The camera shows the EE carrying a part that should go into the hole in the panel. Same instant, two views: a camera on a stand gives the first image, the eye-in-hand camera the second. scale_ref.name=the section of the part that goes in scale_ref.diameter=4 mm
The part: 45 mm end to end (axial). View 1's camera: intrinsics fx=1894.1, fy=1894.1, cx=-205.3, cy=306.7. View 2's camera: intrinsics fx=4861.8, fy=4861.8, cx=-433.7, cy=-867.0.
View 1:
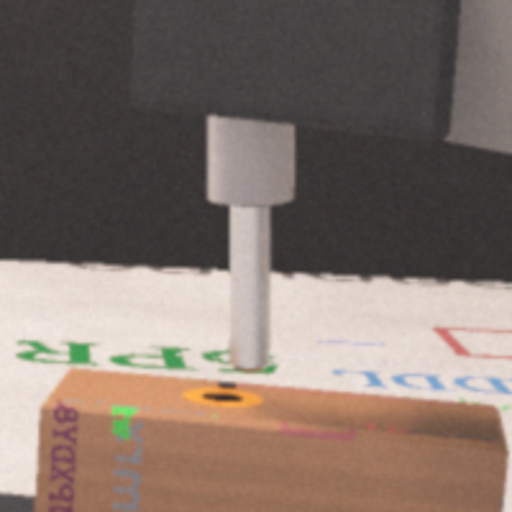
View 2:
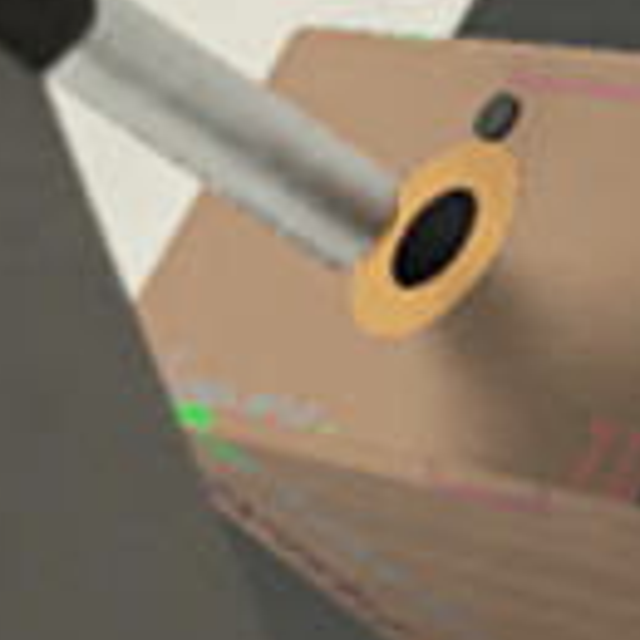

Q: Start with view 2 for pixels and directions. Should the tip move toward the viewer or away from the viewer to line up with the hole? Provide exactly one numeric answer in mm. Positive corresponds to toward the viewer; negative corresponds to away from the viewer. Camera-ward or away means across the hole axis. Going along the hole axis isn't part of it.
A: -3.0
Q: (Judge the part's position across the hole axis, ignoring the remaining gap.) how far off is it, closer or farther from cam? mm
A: closer, 3.0 mm
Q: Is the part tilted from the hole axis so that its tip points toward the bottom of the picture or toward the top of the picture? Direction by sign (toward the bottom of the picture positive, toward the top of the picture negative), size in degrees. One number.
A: -5
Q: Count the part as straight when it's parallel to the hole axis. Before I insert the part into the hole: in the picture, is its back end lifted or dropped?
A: Dropped
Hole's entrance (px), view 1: (222, 397)
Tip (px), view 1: (249, 368)
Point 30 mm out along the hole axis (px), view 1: (242, 112)
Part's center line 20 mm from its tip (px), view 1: (250, 178)
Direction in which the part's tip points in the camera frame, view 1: [0.05, 0.97, 0.24]
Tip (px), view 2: (372, 228)
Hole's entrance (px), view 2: (434, 238)
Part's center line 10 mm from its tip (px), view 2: (150, 79)
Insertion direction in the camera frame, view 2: [0.75, 0.62, 0.24]
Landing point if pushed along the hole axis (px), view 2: (449, 290)
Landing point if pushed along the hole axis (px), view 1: (246, 404)
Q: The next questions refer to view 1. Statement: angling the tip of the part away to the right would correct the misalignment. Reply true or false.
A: false
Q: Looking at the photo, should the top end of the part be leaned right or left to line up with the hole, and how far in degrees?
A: Right, 3°
